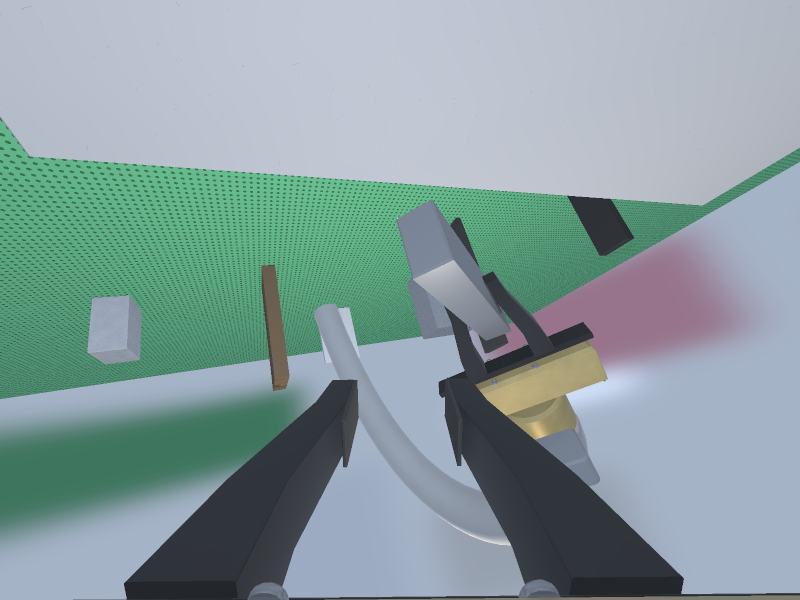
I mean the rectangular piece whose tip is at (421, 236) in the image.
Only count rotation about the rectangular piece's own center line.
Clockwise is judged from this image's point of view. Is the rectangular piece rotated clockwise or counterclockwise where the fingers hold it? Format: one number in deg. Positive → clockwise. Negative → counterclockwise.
4
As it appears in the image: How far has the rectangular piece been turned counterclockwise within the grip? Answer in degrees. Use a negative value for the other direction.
-4
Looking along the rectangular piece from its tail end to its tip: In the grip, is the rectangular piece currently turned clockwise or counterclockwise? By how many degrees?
counterclockwise, 4 degrees
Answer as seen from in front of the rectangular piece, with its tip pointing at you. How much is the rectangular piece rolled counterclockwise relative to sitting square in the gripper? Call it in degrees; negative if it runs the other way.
-4
